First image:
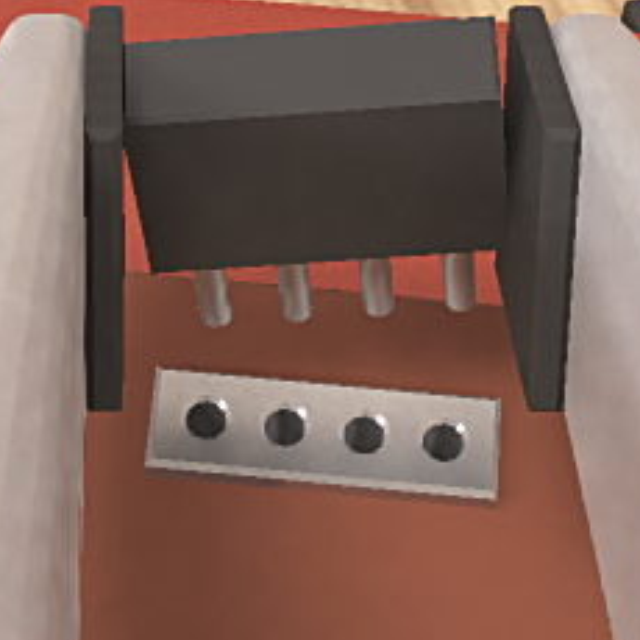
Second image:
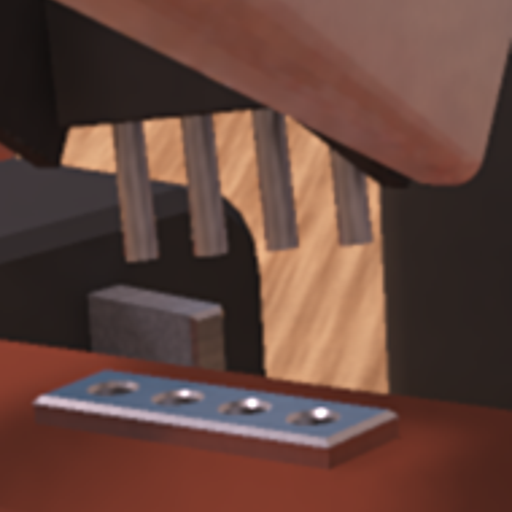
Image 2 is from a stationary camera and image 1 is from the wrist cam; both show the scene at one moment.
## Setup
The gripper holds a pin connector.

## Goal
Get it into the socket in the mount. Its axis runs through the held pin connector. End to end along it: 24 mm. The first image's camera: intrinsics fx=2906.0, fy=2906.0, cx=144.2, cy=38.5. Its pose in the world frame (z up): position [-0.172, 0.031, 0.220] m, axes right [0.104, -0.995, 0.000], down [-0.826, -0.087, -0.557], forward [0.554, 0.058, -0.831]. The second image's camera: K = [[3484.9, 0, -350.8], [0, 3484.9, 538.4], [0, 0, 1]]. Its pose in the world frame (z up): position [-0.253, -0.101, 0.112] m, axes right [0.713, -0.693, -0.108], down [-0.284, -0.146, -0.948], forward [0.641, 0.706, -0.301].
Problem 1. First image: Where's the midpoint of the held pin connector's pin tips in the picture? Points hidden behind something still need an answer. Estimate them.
(338, 305)
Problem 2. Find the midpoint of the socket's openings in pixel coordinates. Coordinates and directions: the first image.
(324, 429)
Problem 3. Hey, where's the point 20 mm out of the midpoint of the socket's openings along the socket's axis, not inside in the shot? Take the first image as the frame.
(342, 276)
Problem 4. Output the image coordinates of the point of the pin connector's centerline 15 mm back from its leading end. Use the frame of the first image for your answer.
(319, 160)
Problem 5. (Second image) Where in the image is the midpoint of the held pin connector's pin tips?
(246, 251)
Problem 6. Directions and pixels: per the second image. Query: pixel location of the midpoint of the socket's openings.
(210, 402)
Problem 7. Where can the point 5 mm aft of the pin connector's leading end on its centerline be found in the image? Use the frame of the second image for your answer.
(238, 170)
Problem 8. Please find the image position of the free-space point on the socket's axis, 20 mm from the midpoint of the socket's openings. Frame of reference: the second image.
(190, 81)
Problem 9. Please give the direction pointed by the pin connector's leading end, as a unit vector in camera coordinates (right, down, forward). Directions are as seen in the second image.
[0.13, 0.98, 0.14]
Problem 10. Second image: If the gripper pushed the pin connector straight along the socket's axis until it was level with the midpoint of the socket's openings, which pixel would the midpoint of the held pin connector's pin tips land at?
(254, 384)
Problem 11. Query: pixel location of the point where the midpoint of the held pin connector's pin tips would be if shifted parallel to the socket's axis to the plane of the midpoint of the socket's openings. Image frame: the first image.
(331, 369)
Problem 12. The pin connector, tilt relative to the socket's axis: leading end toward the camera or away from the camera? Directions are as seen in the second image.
Toward
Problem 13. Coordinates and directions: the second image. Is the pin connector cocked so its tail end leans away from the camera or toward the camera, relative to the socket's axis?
Away
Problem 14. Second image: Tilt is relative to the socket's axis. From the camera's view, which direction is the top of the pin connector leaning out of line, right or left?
Left
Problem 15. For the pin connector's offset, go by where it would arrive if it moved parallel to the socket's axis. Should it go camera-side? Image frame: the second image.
Yes.
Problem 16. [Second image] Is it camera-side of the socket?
No.
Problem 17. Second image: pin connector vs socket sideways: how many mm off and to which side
3 mm, right
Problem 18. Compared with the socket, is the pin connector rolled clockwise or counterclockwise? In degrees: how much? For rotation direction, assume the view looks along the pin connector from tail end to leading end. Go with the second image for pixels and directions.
6° counterclockwise
